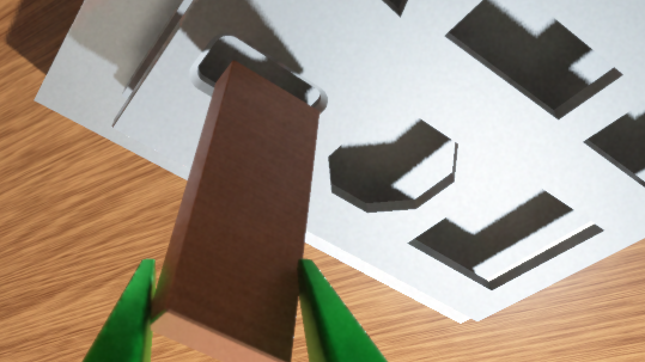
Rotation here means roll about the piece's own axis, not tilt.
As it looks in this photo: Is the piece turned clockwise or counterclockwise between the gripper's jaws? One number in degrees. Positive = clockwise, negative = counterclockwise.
29
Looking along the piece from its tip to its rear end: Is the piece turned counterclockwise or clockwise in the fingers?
Counterclockwise
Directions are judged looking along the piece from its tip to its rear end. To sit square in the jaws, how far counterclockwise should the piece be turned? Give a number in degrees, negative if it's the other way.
-29
